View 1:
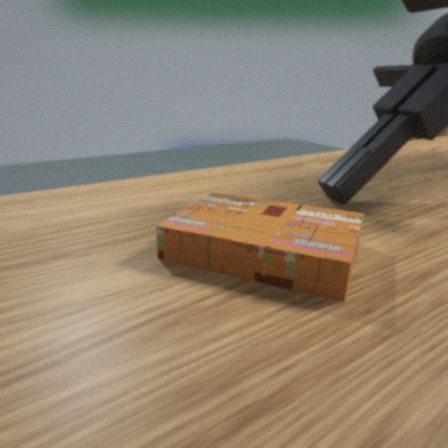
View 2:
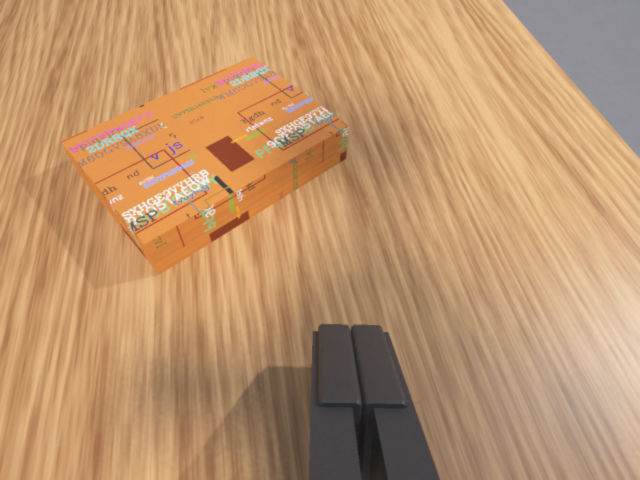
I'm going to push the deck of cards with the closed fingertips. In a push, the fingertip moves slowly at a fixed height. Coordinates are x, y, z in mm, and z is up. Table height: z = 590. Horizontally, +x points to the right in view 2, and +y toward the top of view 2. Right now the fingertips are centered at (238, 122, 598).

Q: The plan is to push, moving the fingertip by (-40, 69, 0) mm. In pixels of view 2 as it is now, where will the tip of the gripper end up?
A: (233, 175)

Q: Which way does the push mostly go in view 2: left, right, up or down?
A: up

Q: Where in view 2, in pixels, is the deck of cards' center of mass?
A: (212, 150)

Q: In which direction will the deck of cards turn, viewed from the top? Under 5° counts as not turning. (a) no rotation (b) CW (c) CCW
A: a
